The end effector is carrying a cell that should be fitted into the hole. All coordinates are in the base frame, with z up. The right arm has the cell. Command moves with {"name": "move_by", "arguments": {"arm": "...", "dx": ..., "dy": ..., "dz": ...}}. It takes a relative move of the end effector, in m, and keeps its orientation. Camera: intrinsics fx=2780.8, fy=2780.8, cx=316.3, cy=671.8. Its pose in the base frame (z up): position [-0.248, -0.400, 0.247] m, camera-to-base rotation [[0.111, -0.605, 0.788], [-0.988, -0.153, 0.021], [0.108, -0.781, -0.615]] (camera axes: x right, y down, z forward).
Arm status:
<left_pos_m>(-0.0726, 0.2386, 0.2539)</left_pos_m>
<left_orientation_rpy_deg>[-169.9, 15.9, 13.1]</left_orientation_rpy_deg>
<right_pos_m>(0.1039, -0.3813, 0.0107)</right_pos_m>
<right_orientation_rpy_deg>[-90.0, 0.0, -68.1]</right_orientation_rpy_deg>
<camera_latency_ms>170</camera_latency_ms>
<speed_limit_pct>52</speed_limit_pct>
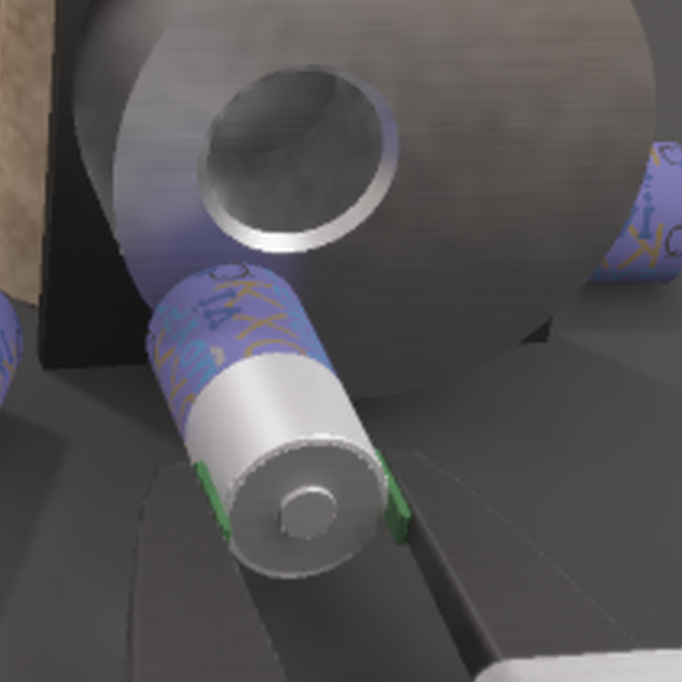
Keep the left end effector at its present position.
{"name": "move_by", "arguments": {"arm": "left", "dx": 0.0000, "dy": 0.0000, "dz": 0.0000}}
